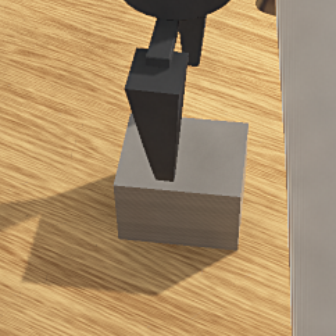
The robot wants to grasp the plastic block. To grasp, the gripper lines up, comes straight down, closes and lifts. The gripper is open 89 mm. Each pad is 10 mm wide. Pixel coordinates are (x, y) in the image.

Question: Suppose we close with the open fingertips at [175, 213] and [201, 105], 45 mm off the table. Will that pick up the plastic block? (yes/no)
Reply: yes
